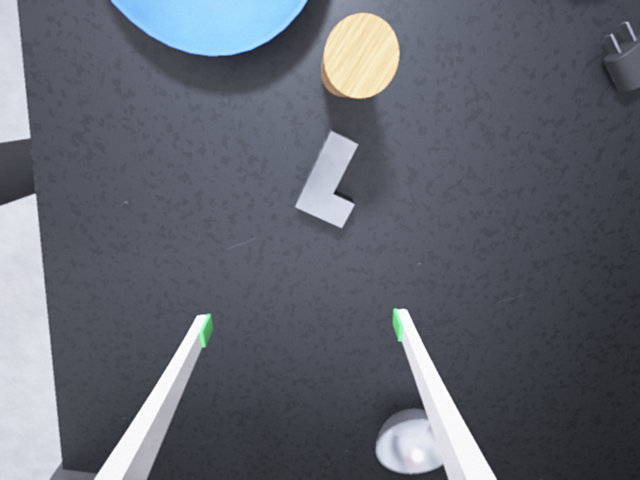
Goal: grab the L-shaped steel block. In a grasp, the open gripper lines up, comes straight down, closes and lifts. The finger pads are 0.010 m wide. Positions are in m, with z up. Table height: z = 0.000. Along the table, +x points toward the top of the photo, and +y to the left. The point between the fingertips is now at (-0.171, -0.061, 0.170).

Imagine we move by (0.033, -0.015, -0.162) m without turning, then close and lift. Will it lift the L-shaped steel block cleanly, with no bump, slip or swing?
Yes

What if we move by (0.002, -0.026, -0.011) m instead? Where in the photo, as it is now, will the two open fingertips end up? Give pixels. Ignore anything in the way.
(261, 306) and (433, 301)

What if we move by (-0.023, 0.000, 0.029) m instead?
(201, 396) and (401, 390)

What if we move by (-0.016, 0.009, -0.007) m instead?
(202, 336) and (372, 331)

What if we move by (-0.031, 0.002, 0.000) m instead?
(214, 364) and (384, 359)

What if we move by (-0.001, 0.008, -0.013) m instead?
(205, 309) and (375, 304)

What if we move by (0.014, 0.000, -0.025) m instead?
(220, 275) and (386, 270)

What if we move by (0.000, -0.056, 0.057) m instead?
(313, 408) and (564, 401)
